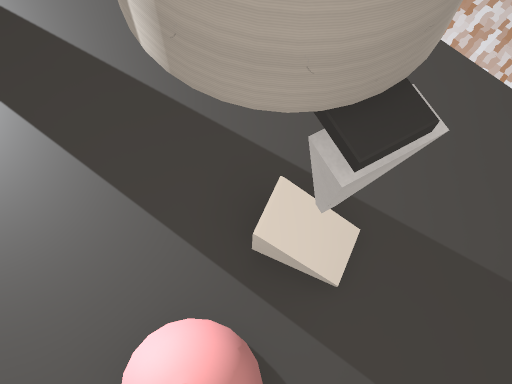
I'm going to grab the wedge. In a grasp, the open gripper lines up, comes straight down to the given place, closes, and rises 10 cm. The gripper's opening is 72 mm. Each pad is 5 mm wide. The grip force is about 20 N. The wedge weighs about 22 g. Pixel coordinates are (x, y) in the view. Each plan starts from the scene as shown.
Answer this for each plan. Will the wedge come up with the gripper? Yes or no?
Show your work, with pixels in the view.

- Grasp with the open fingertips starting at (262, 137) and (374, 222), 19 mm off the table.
Way in: clear.
Between the pads: nothing. They close 7 mm to the side of it.
Answer: No

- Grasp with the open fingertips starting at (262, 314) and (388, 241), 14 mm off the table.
Way in: clear.
Between the pads: nothing. They close 6 mm short of it.
Answer: No
